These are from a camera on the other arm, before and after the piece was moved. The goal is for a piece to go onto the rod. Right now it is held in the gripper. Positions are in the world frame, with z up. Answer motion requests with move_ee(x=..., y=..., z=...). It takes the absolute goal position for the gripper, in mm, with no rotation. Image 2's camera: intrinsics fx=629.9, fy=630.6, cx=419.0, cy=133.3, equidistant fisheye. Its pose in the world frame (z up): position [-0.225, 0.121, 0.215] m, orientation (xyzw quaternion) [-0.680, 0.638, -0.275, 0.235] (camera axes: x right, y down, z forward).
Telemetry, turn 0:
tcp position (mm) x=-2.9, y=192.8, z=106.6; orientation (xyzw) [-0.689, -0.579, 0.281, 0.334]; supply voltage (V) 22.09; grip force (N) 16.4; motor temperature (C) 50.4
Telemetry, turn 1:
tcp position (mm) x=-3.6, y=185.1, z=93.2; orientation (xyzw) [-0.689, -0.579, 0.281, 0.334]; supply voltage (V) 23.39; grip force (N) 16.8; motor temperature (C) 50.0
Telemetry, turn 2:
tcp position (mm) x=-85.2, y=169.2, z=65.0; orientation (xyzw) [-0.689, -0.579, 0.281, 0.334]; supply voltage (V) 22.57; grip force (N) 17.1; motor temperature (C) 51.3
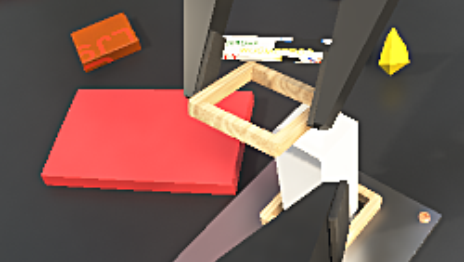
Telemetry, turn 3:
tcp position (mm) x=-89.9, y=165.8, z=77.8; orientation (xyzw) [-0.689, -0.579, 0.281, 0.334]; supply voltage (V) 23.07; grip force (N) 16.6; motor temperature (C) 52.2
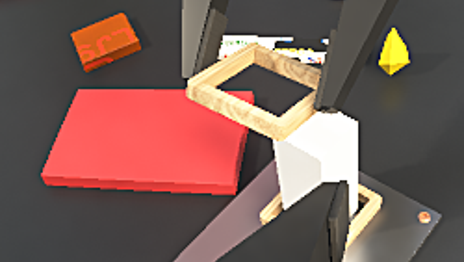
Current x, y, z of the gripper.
x=-89.9, y=165.8, z=77.8

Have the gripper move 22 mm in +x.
move_ee(x=-67.9, y=165.8, z=77.8)
